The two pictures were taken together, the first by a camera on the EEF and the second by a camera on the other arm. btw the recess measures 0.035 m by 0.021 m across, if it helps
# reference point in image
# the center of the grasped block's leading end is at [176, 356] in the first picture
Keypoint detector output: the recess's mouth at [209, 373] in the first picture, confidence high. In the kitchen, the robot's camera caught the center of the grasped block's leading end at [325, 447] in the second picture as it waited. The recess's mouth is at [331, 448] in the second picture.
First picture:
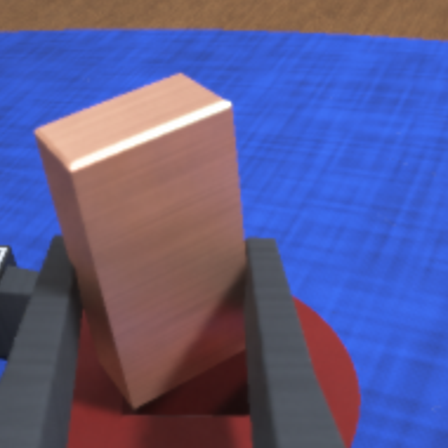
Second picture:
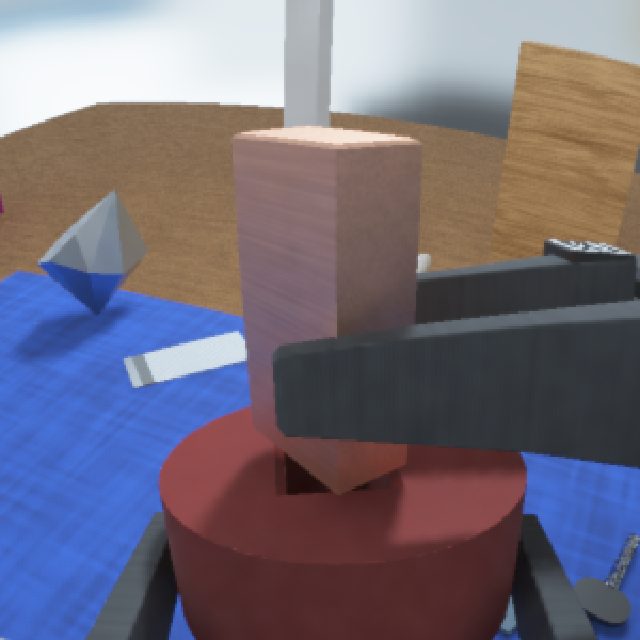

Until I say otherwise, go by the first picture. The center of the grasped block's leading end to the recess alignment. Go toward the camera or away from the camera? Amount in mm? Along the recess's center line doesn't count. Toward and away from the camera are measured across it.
1.4 mm toward
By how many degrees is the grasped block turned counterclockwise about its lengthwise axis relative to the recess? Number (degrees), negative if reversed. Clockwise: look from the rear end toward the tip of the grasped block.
31
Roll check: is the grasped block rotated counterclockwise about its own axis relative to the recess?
Yes
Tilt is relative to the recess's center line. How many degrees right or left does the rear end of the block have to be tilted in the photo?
8° right.
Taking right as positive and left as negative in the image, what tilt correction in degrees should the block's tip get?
-8°
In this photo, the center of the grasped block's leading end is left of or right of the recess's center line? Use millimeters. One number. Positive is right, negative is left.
-7.8
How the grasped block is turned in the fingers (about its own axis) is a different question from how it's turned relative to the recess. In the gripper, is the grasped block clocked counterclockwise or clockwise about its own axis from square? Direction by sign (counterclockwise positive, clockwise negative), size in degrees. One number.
31
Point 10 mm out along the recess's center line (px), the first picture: [211, 344]
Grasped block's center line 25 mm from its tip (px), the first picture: [160, 274]
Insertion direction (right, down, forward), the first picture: [-0.01, 0.79, 0.62]
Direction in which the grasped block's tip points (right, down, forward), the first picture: [0.13, 0.78, 0.61]
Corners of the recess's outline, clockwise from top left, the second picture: [282, 420], [368, 415], [392, 482], [286, 490]
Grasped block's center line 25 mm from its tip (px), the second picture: [323, 334]
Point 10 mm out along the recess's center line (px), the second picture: [330, 405]
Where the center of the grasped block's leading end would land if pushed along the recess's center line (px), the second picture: [326, 464]
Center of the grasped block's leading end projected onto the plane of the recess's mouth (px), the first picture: [175, 367]
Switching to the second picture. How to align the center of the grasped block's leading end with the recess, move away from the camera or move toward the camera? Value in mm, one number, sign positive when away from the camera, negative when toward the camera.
7.9
